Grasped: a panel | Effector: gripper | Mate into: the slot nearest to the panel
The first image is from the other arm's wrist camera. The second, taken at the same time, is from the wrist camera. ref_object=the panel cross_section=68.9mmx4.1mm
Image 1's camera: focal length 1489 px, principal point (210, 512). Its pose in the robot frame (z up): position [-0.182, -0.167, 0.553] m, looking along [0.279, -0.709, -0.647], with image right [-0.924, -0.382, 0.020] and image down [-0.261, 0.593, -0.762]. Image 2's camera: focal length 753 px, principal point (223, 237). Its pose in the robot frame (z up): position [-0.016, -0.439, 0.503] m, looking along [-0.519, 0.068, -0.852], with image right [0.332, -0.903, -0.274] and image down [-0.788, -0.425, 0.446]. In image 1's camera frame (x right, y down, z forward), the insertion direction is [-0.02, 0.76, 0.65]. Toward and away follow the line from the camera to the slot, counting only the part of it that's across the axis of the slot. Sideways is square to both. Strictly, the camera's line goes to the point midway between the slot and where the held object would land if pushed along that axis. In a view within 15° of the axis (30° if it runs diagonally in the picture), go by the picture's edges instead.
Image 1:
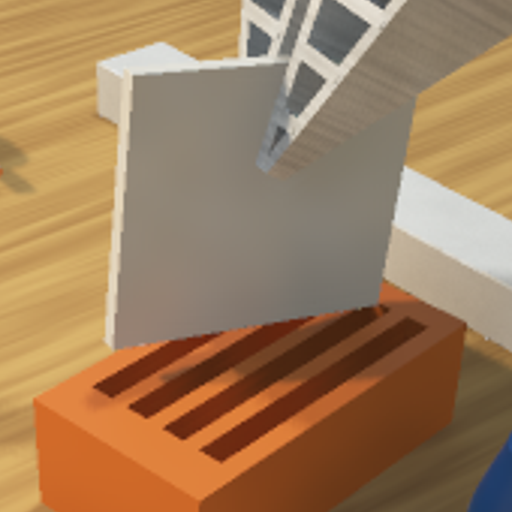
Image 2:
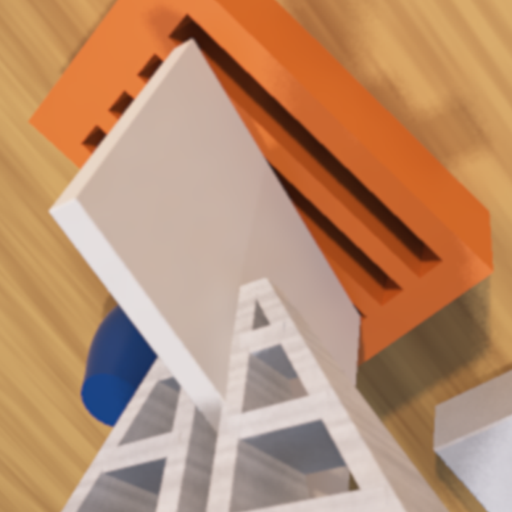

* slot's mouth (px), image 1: (247, 346)
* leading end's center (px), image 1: (246, 323)
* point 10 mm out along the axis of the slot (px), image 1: (249, 309)
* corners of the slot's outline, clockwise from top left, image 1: (125, 406), (336, 282), (356, 292), (147, 419)
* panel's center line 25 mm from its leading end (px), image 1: (259, 221)
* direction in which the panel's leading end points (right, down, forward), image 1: [-0.10, 0.81, 0.58]
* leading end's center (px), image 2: (274, 193)
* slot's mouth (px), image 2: (272, 184)
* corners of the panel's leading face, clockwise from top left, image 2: (174, 48), (192, 38), (360, 316), (342, 321)
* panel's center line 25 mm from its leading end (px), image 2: (255, 261)
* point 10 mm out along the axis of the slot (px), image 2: (261, 203)
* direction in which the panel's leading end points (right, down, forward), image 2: [0.19, -0.52, 0.83]
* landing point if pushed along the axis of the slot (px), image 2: (280, 183)
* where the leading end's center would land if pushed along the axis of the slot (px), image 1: (245, 342)

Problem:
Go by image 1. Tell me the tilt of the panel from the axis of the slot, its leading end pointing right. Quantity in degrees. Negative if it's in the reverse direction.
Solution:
-5

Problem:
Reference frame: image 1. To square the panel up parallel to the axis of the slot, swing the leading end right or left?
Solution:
right

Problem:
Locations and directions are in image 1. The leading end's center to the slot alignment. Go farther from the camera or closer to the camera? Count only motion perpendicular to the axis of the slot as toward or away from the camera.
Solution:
closer

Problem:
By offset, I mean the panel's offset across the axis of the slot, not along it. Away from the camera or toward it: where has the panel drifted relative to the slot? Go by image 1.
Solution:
Away from it

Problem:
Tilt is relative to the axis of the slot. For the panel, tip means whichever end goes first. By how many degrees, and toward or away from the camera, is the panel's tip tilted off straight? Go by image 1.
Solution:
5 degrees, toward the camera.

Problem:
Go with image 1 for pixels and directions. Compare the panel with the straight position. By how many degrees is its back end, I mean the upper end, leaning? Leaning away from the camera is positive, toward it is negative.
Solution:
+5°

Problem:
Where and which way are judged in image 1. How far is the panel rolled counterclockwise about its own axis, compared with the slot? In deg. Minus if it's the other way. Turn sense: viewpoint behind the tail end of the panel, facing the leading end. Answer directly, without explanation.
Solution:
-19

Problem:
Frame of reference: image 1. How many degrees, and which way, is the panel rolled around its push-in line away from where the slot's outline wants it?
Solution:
19° clockwise.

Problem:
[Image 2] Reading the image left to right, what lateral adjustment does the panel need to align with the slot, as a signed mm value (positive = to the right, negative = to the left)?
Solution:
-1 mm

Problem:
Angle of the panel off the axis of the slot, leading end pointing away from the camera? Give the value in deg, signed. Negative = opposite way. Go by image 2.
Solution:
-2

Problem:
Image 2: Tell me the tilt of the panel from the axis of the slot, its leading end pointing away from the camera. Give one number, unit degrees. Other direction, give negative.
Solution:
-2
